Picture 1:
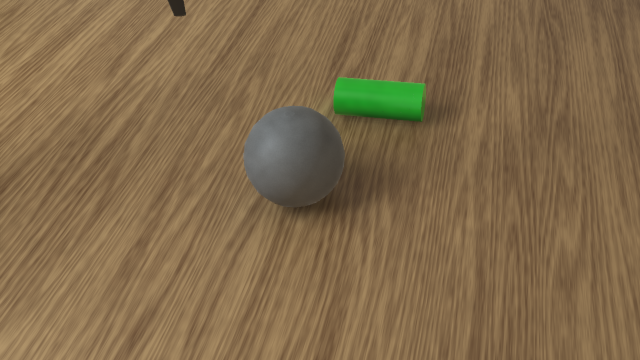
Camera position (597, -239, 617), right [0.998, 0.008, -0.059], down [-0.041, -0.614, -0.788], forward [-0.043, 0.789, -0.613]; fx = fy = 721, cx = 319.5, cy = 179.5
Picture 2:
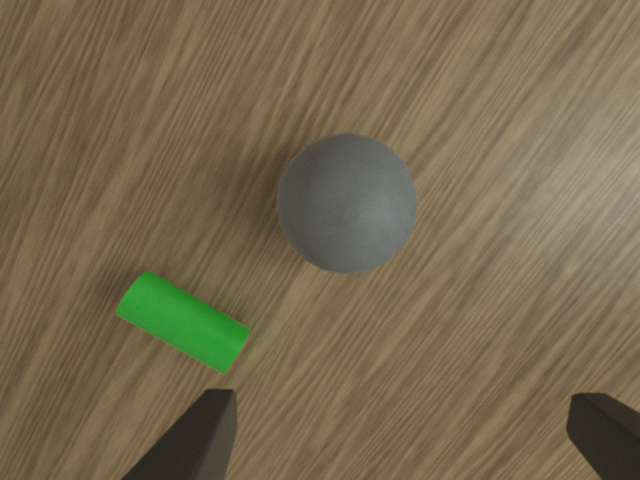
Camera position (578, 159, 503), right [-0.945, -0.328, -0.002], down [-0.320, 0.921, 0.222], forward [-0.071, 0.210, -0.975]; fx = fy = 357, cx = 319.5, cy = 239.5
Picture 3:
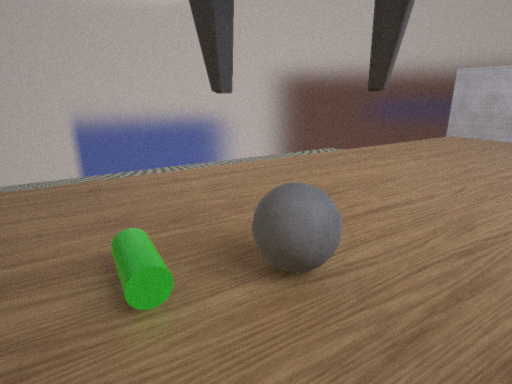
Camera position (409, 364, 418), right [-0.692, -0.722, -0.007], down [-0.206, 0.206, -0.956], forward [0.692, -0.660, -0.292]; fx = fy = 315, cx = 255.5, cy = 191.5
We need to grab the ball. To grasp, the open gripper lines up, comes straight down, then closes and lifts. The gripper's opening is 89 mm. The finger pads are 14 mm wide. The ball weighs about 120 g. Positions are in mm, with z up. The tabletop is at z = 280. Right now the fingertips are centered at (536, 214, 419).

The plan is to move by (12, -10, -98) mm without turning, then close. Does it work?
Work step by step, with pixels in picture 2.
Open fingertips: (263, 260) and (432, 262)
Their height above the table: 42 mm
Way in: clear.
The fingers overlap it by 23 mm from their tips.
They meet a corner or a slope.
That's too steep for friction to hold.
Answer: No

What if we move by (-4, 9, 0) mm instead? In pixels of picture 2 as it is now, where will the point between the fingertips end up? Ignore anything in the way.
(405, 441)

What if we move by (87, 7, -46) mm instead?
(155, 277)

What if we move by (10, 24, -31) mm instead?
(332, 399)

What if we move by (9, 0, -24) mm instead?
(361, 353)

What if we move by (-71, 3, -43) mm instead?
(540, 393)

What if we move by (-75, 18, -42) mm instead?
(534, 428)

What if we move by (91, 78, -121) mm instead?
(177, 338)
